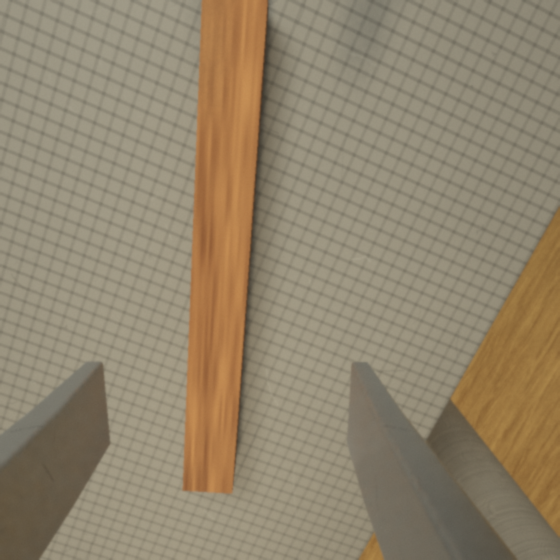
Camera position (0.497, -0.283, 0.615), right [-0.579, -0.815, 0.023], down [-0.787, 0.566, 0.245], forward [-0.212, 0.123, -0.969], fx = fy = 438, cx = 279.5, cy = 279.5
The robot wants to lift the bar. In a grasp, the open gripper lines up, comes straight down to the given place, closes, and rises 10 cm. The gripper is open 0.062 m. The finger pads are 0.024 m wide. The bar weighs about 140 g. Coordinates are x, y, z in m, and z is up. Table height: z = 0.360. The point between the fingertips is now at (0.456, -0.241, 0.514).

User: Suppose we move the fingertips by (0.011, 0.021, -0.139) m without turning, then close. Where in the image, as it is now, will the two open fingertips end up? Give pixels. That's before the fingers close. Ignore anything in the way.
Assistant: (153, 281) and (263, 282)

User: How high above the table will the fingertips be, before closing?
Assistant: 0.014 m

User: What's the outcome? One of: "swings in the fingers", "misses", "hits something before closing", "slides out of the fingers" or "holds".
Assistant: holds

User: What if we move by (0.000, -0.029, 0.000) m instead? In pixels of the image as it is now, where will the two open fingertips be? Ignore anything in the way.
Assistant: (197, 341) and (446, 342)

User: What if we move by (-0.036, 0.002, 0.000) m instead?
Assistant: (187, 504) and (412, 503)

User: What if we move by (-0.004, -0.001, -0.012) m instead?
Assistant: (133, 390) and (352, 390)

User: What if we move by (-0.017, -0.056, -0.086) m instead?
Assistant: (301, 261) and (441, 262)

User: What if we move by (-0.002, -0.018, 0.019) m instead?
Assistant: (145, 414) and (438, 413)

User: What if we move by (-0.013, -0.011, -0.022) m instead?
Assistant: (188, 378) and (390, 378)
